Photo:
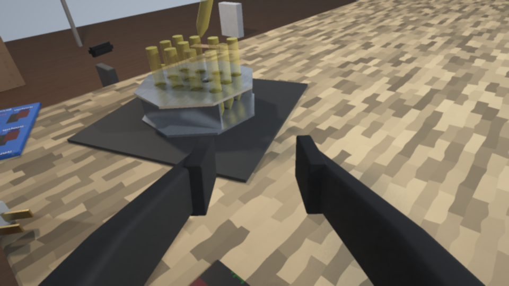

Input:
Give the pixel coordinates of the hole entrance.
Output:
(207, 80)
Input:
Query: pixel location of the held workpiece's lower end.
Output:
(199, 36)
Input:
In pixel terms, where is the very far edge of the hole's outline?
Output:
(207, 78)
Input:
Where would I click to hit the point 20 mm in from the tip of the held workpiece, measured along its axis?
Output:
(204, 14)
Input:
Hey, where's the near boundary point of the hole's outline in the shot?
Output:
(207, 82)
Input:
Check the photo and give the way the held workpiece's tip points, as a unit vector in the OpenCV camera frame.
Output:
[-0.27, 0.86, 0.42]
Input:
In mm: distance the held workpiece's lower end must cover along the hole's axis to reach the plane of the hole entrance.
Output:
43.9 mm
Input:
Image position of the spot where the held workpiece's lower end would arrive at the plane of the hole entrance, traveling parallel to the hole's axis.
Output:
(207, 81)
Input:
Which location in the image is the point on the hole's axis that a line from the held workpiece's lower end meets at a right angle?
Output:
(200, 35)
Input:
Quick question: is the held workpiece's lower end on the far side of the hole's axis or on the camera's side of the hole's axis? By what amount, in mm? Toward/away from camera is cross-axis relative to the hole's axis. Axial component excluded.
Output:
Can't tell exactly from this view: probably between 7.0 mm to the camera's side and 6.0 mm to the far side. I'd look again from closer, or from another side.
